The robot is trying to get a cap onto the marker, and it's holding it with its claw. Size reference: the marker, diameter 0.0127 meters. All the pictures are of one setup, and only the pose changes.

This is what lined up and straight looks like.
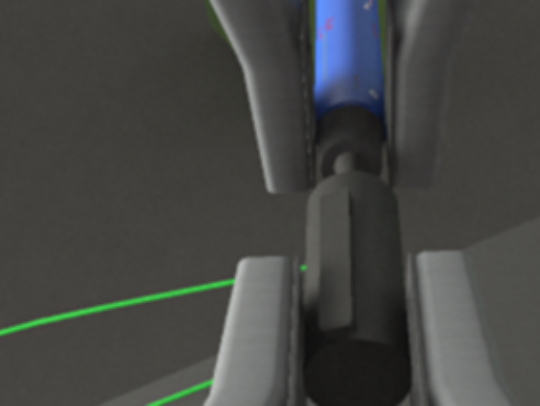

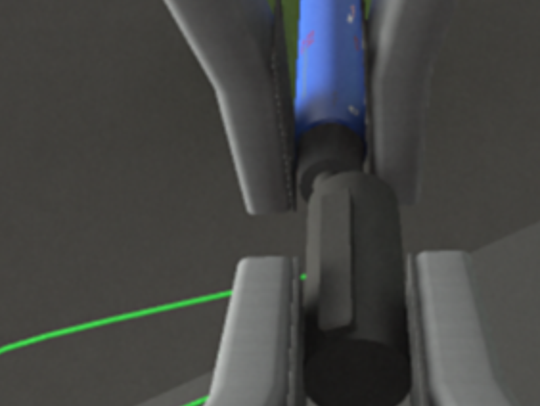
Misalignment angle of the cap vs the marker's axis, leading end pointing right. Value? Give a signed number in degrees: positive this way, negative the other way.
0
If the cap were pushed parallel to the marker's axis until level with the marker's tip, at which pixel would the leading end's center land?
[353, 209]
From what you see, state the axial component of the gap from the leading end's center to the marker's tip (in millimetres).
0.2

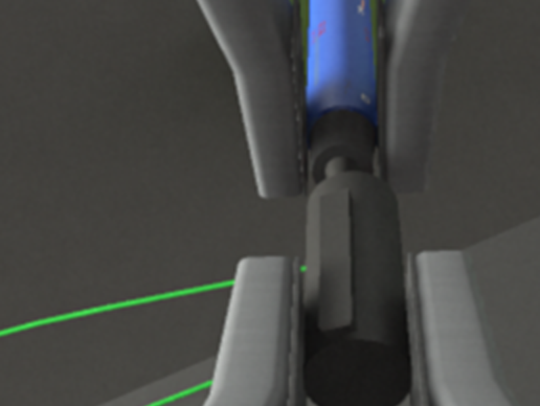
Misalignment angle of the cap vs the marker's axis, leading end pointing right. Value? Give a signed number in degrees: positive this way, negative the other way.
0
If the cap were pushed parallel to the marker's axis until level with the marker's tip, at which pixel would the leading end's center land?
[352, 191]
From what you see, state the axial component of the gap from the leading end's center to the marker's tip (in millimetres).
5.7

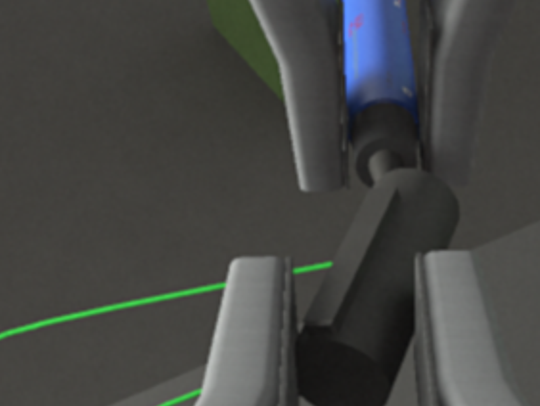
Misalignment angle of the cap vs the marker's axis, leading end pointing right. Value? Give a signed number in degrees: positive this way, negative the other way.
19
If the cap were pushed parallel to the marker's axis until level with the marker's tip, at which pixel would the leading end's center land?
[412, 184]
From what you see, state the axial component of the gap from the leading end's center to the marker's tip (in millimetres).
6.6

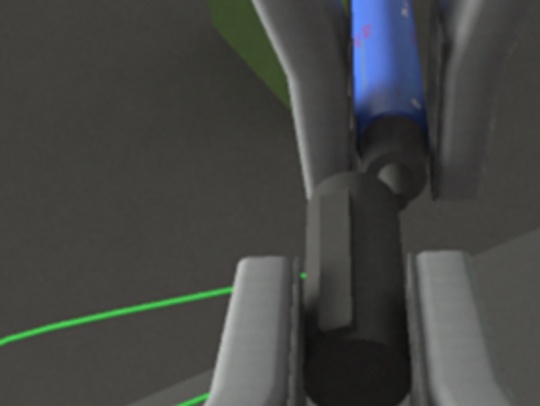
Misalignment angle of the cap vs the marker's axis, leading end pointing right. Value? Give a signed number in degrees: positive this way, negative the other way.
0
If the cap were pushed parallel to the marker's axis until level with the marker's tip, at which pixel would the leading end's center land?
[352, 205]
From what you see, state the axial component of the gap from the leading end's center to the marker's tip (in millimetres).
1.2

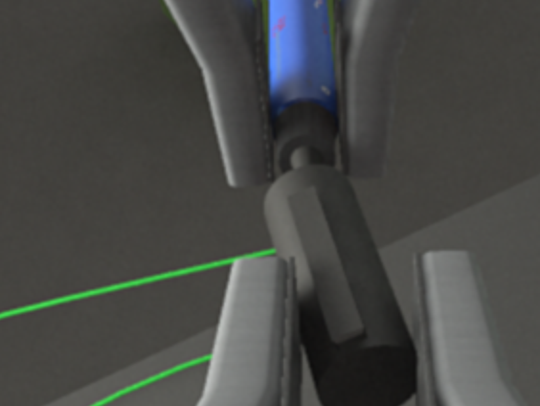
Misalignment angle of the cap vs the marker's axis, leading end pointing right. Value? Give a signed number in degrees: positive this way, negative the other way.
-10
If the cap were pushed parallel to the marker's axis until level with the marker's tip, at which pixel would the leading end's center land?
[305, 144]
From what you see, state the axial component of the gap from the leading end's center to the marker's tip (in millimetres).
18.4

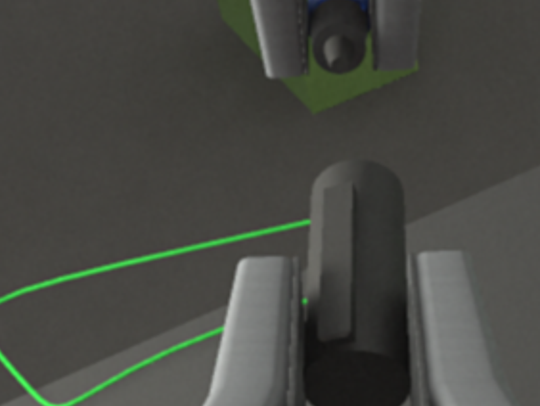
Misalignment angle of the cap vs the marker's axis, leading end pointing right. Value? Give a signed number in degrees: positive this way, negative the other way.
1
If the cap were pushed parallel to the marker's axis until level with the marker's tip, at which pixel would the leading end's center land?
[353, 68]
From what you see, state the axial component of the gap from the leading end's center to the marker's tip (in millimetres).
46.3
